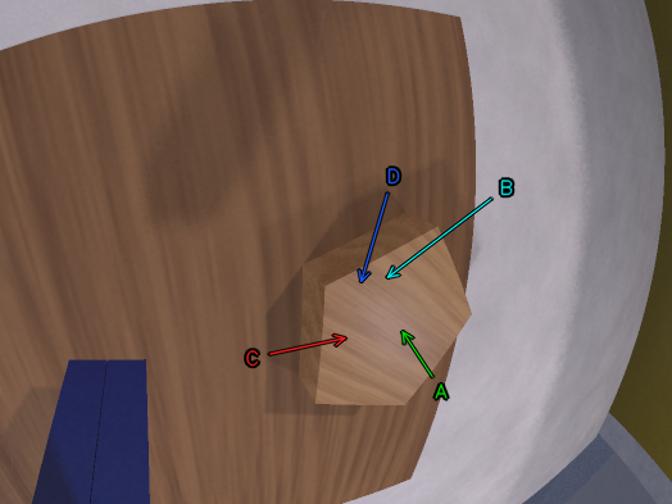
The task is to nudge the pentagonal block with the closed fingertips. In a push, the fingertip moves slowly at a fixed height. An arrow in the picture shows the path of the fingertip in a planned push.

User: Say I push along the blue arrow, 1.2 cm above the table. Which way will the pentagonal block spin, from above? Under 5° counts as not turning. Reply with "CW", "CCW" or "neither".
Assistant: CCW
